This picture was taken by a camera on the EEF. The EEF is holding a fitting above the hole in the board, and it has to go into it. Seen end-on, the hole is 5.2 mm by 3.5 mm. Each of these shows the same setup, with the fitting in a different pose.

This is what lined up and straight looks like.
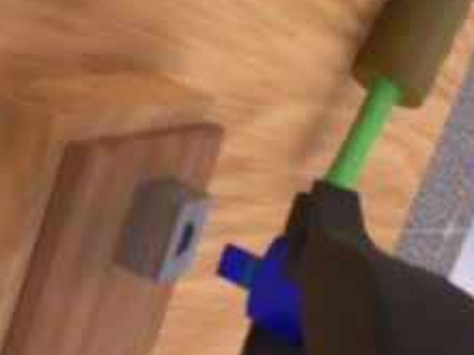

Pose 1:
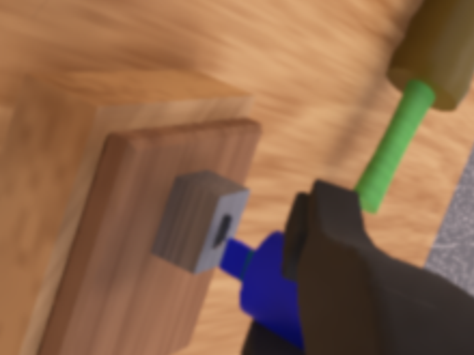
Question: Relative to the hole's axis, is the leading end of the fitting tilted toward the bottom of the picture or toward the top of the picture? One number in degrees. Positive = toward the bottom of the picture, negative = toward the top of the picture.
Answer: -4
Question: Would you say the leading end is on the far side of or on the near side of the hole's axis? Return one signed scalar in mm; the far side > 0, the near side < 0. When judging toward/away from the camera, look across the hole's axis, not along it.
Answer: -0.1
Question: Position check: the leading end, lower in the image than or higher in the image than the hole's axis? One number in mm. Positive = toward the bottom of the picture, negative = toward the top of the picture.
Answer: 2.1
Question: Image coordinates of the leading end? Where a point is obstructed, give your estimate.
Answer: (229, 252)
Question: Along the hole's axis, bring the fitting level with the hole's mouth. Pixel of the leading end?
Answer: (215, 245)
